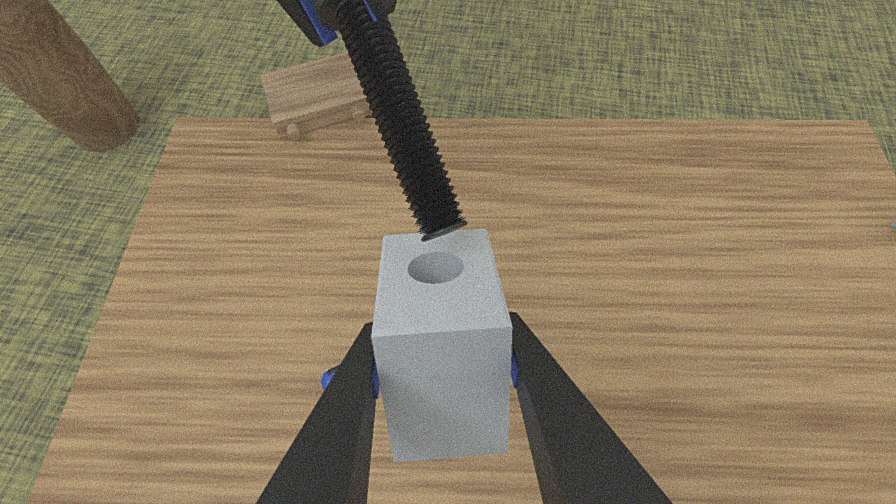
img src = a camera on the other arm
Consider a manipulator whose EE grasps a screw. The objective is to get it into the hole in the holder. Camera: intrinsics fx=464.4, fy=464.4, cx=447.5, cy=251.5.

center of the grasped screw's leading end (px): [445, 233]
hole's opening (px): [435, 267]
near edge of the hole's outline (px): [436, 283]
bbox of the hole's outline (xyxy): [407, 252, 463, 283]
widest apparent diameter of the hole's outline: 56 px
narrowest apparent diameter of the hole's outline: 31 px
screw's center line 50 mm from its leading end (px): [366, 32]
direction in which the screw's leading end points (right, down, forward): [0.36, 0.93, -0.01]
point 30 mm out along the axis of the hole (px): [426, 145]
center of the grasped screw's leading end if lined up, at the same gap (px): [433, 235]
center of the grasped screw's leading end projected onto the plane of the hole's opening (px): [446, 264]
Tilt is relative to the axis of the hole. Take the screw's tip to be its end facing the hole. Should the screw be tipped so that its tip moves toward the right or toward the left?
Its tip should move toward the left.
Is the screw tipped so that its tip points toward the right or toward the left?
Its tip points toward the right.
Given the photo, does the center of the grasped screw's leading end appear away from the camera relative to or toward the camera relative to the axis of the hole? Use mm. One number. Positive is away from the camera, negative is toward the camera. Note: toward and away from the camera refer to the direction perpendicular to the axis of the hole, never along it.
1
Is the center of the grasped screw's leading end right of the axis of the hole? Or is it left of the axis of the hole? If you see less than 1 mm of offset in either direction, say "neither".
right
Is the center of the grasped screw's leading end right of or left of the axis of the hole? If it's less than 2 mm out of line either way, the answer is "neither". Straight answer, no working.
right
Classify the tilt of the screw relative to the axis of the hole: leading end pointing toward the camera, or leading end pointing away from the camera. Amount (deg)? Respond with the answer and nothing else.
toward, 33 degrees
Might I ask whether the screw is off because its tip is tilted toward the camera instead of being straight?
Yes
